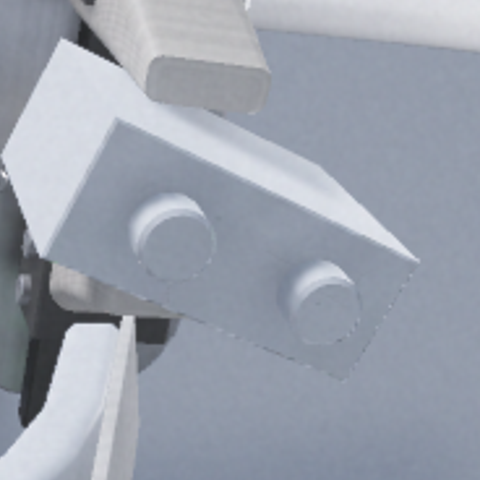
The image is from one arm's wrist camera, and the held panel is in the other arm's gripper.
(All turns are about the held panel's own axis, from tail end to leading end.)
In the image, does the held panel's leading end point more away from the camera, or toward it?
toward

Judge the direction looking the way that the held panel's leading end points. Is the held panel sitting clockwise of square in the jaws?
no

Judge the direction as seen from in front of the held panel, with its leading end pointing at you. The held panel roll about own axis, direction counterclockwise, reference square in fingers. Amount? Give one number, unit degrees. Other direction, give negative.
-19

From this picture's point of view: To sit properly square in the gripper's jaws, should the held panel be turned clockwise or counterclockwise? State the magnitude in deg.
counterclockwise, 19°
